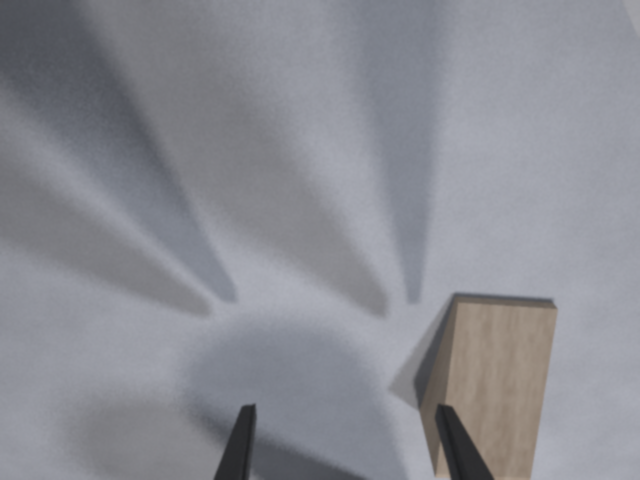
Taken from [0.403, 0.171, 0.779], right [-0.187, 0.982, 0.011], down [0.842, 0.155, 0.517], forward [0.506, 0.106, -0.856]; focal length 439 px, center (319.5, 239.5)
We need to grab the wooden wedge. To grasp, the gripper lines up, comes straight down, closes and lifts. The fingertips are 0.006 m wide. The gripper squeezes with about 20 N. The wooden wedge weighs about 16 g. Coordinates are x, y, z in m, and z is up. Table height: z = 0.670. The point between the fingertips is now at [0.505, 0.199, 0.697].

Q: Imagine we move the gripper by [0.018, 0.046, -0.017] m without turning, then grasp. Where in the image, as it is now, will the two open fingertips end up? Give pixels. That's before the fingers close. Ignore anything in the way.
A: [388, 418] and [533, 418]

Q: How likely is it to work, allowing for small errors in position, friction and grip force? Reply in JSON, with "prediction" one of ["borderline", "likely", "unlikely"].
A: {"prediction": "likely"}

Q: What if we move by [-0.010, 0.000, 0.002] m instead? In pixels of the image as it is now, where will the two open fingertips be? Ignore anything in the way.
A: [260, 391] and [449, 392]

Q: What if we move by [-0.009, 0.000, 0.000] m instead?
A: [260, 388] and [446, 388]

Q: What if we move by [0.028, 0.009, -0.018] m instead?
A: [278, 420] and [422, 420]

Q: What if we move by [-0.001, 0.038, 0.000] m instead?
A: [387, 423] and [560, 423]
